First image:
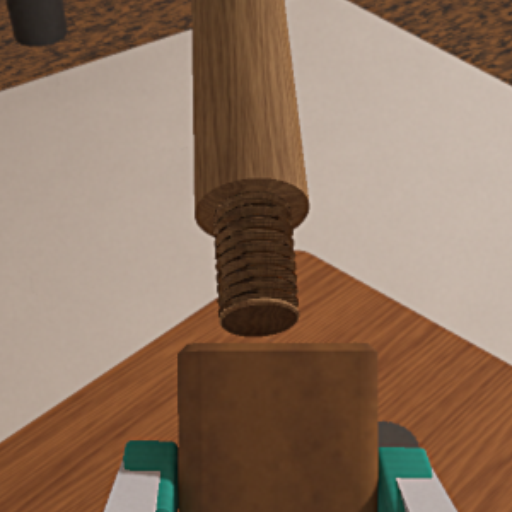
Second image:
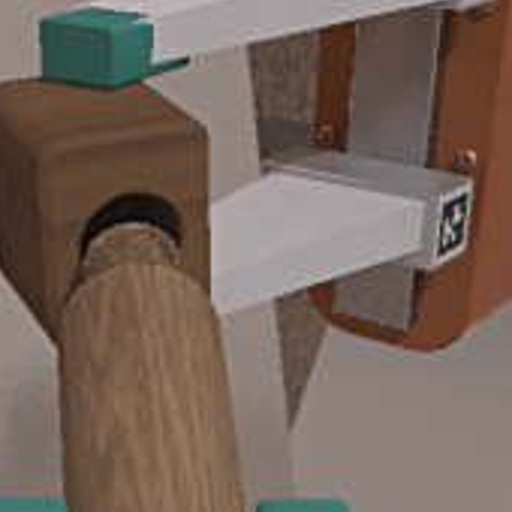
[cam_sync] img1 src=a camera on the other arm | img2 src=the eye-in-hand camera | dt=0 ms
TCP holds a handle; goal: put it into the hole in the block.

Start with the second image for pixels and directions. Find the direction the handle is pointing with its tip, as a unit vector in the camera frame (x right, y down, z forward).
[0.00, -0.55, 0.83]

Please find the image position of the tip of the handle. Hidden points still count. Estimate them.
(132, 269)

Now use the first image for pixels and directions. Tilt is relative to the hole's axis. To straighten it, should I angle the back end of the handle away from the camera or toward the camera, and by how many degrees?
Toward the camera, 17 degrees

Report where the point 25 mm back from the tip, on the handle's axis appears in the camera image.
(251, 206)

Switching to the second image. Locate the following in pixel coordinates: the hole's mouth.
(132, 248)

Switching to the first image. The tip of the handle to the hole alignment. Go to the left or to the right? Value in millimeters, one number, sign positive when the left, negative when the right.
-1

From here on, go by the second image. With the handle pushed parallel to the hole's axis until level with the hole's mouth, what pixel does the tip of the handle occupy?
(120, 256)

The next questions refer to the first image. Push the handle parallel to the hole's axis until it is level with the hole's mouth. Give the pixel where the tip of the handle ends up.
(259, 350)

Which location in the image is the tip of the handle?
(259, 321)

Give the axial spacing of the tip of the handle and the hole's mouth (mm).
6

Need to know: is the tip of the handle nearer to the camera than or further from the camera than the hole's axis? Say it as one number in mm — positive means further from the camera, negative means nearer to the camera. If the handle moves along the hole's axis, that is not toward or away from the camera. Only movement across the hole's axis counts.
2

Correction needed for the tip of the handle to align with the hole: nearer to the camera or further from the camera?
nearer

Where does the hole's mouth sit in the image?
(266, 349)

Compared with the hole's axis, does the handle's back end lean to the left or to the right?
left

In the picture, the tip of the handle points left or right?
right

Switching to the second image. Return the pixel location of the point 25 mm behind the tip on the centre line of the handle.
(139, 343)

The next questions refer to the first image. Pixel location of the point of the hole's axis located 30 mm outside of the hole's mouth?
(265, 189)

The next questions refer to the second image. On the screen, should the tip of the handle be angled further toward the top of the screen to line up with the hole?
No
